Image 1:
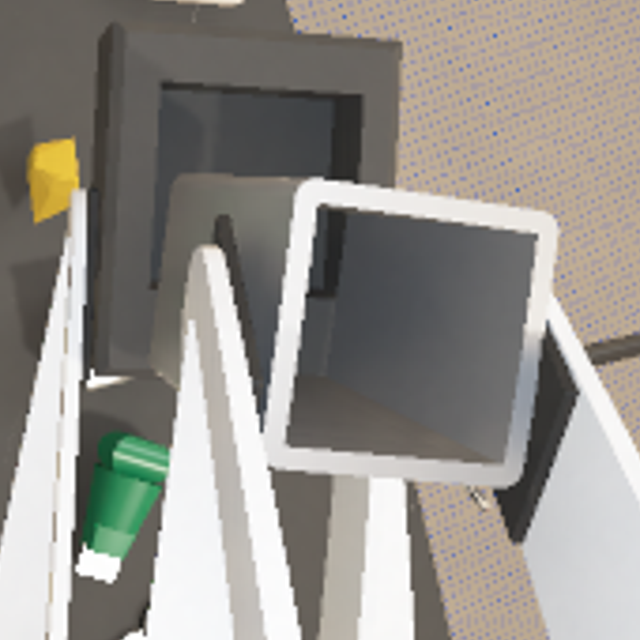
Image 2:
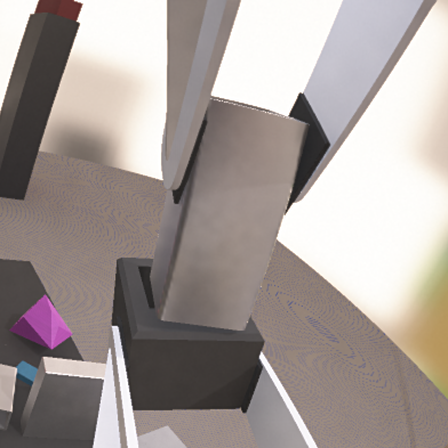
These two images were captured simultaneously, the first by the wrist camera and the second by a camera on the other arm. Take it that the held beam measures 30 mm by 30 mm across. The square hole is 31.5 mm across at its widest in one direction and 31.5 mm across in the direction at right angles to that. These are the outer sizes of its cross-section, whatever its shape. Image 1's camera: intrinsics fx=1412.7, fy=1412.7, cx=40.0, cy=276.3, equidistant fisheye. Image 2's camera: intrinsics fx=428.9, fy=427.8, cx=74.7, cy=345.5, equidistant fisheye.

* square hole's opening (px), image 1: [258, 191]
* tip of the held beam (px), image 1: [257, 285]
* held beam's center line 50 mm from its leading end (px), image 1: [364, 321]
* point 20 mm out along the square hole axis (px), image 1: [284, 194]
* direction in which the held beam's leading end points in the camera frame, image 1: [-0.10, -0.08, 0.99]
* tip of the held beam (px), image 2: [195, 300]
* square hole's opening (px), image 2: [184, 287]
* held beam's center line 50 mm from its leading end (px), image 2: [232, 158]
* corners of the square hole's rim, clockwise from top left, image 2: [137, 266], [213, 269], [236, 312], [149, 309]
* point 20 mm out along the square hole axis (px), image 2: [193, 238]
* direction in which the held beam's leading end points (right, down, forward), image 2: [-0.09, 0.78, 0.62]
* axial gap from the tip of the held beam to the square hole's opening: 3.2 mm
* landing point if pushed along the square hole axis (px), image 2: [193, 308]
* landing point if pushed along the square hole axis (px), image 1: [253, 283]
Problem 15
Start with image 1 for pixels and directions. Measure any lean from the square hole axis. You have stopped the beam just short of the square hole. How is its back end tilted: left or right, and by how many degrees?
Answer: Right, 4°
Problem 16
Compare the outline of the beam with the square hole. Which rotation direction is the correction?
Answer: Counterclockwise
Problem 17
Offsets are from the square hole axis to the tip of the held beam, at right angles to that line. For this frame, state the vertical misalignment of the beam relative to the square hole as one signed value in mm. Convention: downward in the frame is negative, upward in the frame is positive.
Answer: -13.9 mm
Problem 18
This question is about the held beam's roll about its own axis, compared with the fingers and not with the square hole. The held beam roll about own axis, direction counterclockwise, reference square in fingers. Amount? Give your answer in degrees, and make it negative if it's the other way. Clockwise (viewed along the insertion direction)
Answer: -4
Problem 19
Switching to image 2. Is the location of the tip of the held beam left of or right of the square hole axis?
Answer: right
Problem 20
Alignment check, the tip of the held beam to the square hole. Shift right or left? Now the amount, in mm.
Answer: left, 4.6 mm
